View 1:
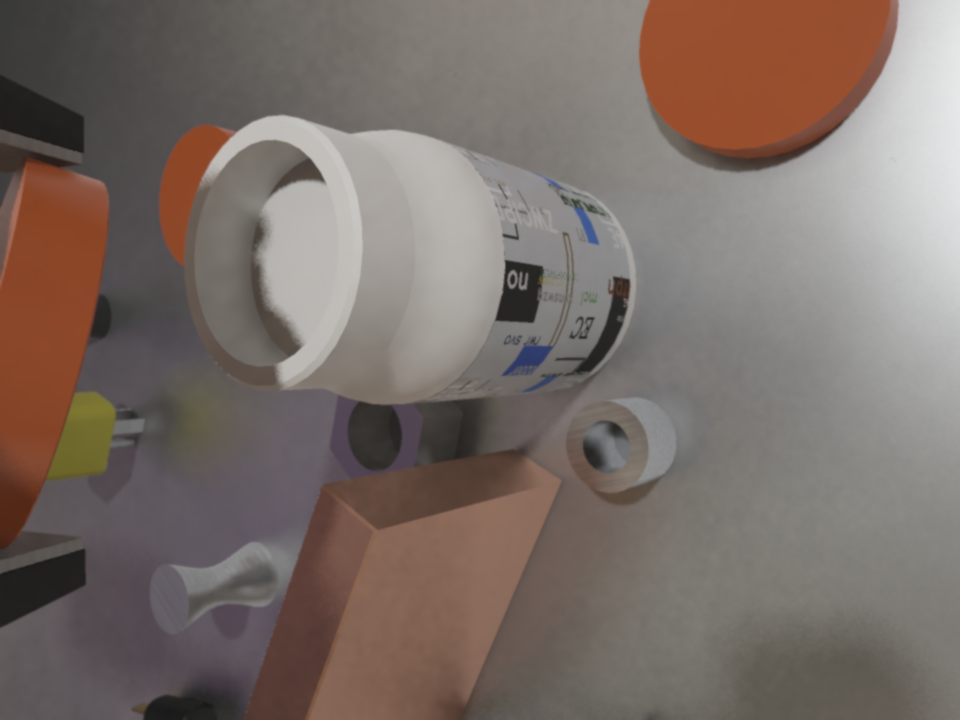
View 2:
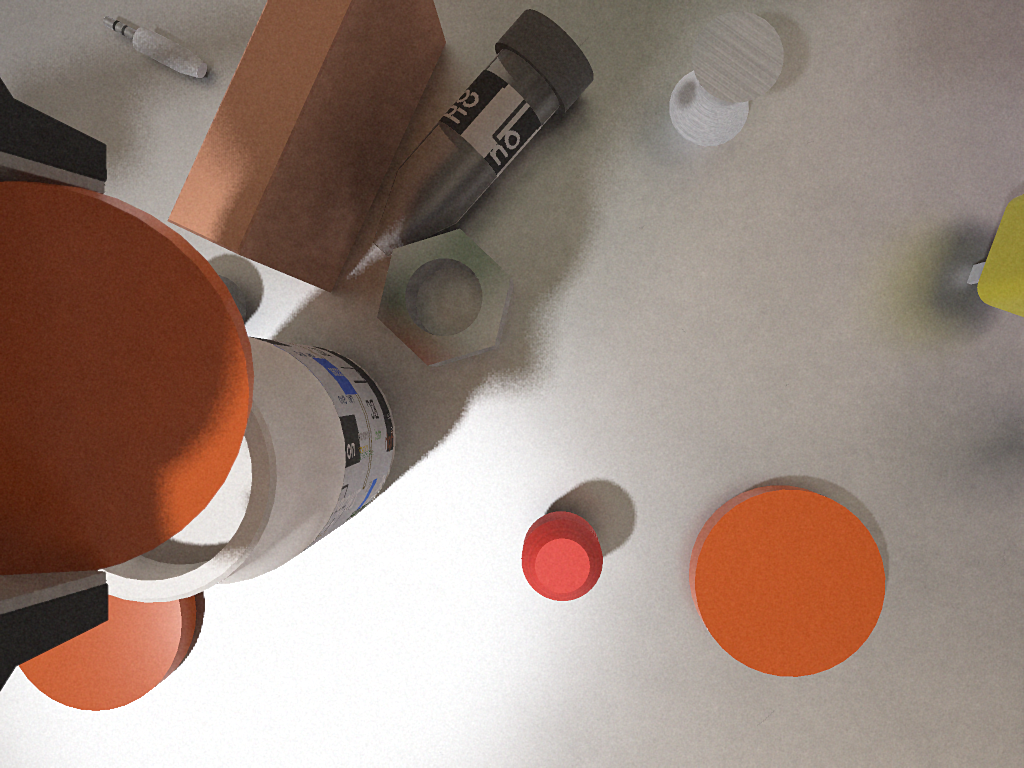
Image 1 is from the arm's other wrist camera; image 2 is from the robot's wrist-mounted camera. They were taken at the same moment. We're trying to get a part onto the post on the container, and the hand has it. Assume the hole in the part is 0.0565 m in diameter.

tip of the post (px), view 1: (260, 253)
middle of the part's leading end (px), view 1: (49, 359)
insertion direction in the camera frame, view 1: [0.59, -0.01, 0.81]
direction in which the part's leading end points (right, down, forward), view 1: [0.78, 0.23, 0.59]
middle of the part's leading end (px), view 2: (58, 374)
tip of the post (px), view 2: (147, 474)
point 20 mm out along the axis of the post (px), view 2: (92, 487)
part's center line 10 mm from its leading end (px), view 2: (37, 389)
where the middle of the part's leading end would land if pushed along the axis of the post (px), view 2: (171, 376)
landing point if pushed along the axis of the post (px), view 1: (244, 357)
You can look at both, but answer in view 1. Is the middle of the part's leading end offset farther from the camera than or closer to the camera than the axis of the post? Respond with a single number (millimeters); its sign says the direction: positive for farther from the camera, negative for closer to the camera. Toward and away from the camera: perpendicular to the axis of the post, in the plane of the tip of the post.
3.7
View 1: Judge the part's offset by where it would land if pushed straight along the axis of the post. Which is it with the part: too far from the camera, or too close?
Too far from the camera, 3.7 mm.
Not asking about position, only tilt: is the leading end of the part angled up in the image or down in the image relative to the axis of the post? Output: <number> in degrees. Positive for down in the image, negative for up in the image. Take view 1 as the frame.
12
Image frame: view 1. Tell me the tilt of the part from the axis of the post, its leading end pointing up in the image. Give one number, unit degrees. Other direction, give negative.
-12
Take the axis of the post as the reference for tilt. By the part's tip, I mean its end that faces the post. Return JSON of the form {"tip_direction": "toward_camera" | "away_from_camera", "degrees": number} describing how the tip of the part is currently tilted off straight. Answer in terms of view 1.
{"tip_direction": "toward_camera", "degrees": 18}
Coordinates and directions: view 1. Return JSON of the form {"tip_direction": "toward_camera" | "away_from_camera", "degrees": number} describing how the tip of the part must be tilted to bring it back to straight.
{"tip_direction": "away_from_camera", "degrees": 18}
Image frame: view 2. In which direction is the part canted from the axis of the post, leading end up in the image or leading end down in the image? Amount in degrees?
up, 15°
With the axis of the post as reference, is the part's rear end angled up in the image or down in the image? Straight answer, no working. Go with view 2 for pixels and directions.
down
